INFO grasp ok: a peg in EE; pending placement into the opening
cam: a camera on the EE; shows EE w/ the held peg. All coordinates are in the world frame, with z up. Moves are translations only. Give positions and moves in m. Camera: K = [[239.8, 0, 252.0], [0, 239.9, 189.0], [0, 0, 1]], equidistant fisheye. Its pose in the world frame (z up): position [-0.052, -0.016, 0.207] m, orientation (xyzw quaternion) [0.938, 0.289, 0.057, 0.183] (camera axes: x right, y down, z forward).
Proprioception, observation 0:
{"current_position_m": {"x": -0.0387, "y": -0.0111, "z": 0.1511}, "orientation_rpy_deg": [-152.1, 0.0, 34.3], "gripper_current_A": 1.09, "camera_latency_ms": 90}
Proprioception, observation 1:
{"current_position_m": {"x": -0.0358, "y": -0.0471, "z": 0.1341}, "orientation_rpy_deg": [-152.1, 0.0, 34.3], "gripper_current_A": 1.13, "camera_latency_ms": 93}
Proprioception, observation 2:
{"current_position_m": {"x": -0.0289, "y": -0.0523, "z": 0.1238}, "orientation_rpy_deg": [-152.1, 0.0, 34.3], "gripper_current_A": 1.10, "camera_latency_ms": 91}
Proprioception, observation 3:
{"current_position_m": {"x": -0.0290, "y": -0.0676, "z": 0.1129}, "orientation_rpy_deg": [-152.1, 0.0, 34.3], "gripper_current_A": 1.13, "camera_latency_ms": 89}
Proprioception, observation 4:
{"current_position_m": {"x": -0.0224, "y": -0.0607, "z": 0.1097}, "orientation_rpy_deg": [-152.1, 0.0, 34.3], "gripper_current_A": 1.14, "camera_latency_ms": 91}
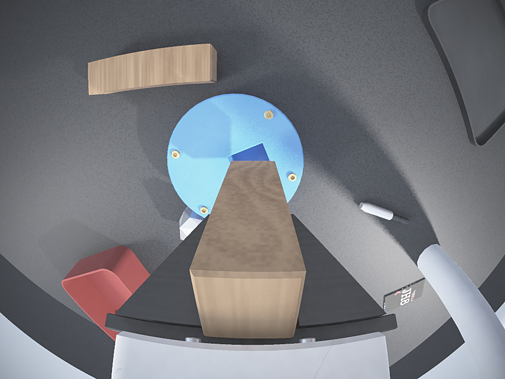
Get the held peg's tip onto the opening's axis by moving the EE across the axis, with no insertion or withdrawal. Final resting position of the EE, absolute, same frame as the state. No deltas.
{"x": -0.0245, "y": -0.0591, "z": 0.1097}

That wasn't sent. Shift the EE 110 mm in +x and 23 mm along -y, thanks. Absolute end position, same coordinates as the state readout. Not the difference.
{"x": 0.0876, "y": -0.0837, "z": 0.1097}

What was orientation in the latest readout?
[-152.1, 0.0, 34.3]
